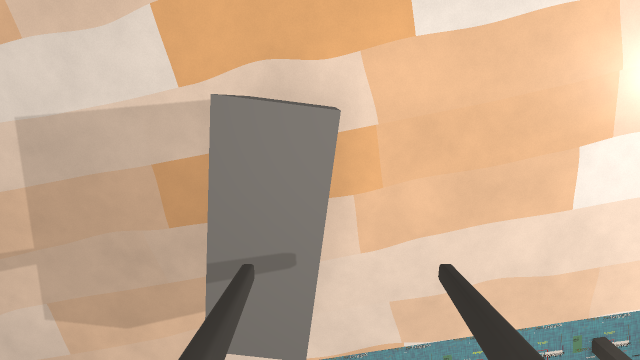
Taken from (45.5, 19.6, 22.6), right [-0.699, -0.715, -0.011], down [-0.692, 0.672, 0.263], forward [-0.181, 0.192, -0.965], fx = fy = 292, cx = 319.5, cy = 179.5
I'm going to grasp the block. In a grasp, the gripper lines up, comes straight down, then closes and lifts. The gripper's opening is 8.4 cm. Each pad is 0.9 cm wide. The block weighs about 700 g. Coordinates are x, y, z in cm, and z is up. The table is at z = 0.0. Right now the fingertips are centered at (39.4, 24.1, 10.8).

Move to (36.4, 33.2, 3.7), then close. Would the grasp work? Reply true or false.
false

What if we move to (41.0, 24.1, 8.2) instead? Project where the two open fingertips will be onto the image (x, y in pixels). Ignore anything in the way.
(243, 225) and (401, 224)

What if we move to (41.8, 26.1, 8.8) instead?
(204, 243) and (365, 242)
